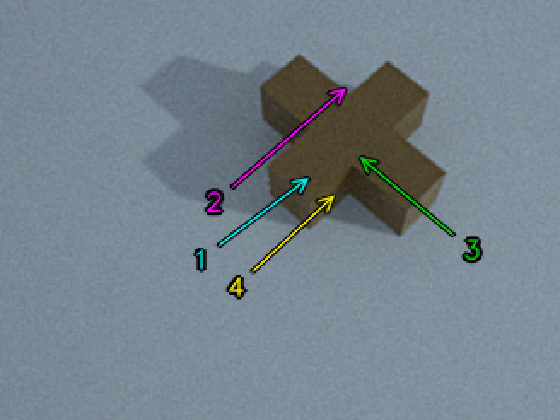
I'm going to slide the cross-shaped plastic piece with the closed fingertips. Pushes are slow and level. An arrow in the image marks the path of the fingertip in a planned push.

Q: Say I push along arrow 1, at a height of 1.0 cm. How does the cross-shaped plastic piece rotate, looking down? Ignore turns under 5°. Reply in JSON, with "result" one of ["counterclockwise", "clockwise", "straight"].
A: {"result": "straight"}
